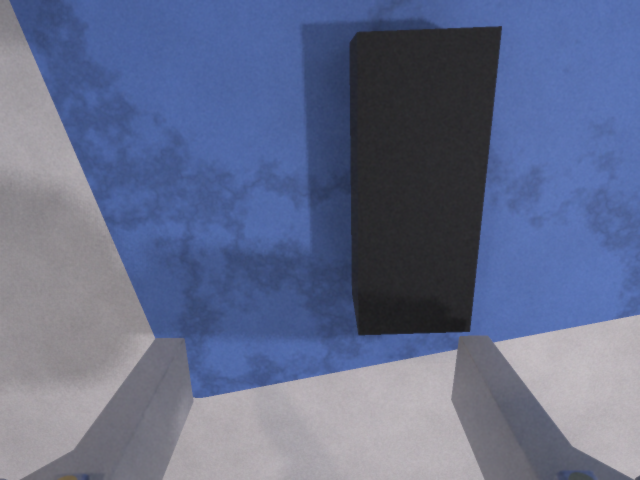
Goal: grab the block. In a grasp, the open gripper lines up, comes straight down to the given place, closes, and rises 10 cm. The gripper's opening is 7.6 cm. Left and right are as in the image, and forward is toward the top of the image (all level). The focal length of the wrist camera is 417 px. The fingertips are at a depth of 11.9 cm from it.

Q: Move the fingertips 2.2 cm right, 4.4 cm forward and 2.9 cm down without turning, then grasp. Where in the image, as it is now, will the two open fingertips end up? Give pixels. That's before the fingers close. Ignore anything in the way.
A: (272, 197) and (513, 195)

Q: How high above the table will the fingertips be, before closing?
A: 0.6 cm

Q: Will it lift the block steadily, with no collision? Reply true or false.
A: true
